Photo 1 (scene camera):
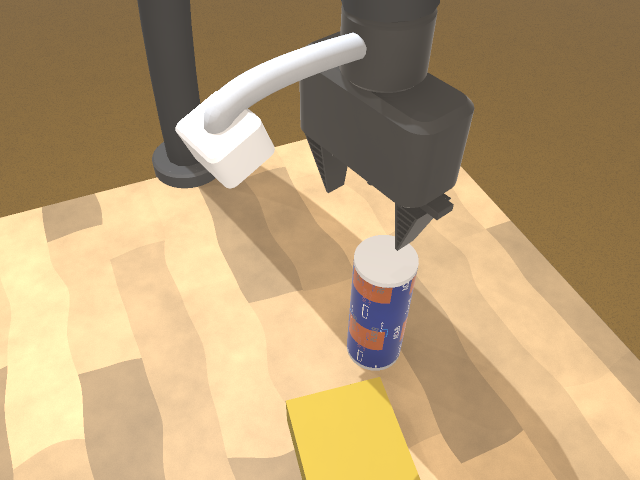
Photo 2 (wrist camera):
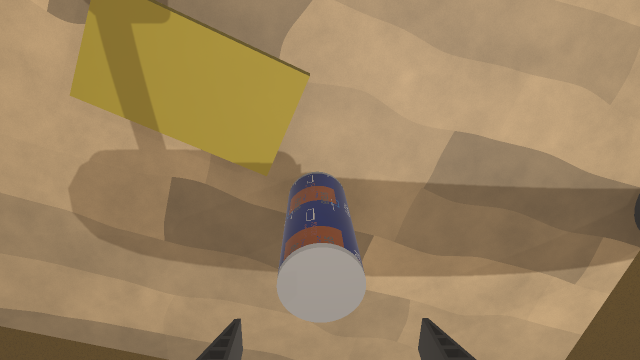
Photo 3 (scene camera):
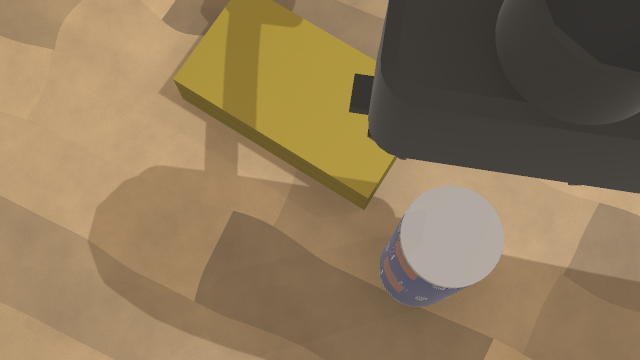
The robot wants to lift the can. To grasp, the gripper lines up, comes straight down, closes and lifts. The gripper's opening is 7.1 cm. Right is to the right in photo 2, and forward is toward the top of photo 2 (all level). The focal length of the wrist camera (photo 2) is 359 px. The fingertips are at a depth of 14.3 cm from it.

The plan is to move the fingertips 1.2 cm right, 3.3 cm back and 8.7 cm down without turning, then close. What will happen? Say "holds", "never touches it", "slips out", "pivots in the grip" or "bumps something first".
bumps something first
